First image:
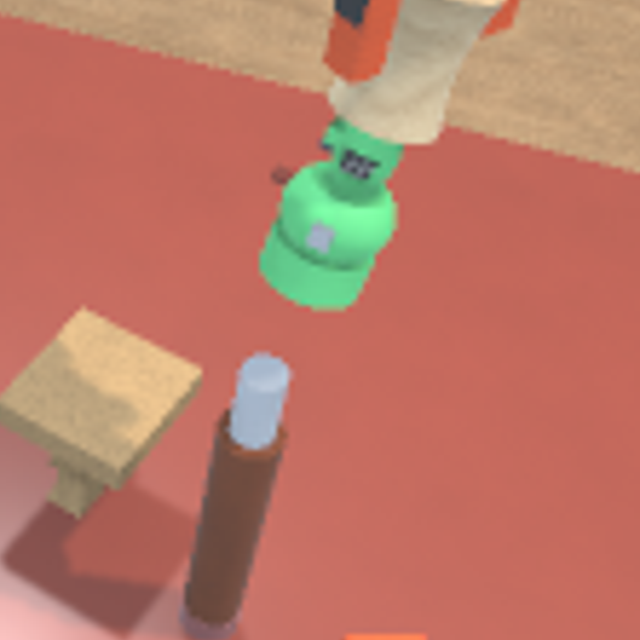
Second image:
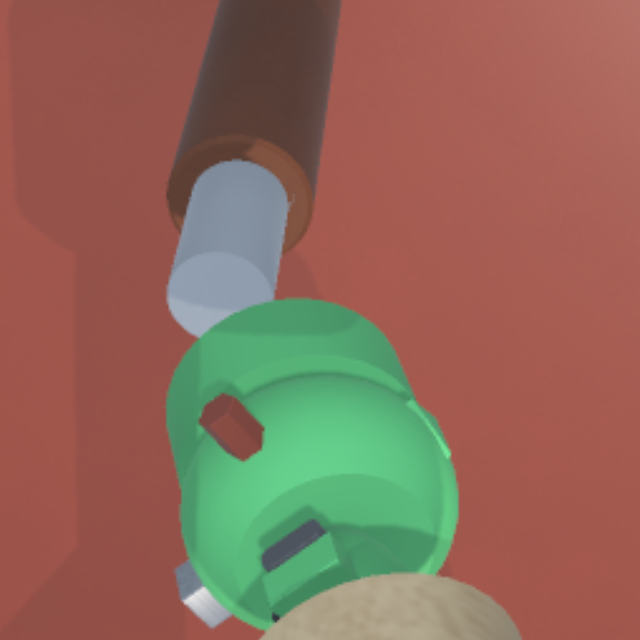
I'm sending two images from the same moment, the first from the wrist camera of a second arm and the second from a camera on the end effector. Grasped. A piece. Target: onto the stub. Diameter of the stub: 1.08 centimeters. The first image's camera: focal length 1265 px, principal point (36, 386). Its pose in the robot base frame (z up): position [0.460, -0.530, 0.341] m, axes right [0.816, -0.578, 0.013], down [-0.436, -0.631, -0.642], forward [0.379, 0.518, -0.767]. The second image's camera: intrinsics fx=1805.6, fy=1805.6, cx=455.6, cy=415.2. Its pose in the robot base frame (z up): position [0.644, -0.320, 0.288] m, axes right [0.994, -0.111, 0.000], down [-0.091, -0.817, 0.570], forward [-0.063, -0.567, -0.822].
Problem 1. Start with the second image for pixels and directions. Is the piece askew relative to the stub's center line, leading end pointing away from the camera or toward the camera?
away
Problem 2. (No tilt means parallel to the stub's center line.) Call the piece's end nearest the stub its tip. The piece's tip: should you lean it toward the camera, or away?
toward
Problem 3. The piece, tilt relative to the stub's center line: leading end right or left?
left
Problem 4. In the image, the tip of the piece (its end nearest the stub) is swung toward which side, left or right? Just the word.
left
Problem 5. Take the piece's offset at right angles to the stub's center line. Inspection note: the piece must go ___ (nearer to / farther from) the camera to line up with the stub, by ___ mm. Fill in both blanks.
Farther from, 5 mm
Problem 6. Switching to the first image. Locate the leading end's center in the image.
(307, 276)
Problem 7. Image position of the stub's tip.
(265, 373)
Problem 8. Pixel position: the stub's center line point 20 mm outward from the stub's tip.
(279, 310)
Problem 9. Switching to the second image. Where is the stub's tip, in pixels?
(220, 298)
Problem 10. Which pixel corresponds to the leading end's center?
(286, 402)
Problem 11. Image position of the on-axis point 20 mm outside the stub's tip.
(197, 409)
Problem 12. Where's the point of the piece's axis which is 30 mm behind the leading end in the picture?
(353, 608)
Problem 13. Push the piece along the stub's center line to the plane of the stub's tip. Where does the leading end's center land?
(303, 272)
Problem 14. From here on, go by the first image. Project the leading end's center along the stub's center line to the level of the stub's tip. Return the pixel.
(289, 350)
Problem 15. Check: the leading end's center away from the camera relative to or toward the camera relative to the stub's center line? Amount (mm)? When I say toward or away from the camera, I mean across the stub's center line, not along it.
away, 8 mm
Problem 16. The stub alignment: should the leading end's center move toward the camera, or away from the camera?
toward
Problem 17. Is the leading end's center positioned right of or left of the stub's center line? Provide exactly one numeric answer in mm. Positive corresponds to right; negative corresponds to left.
4
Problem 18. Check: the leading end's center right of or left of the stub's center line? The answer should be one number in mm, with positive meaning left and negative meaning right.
-4
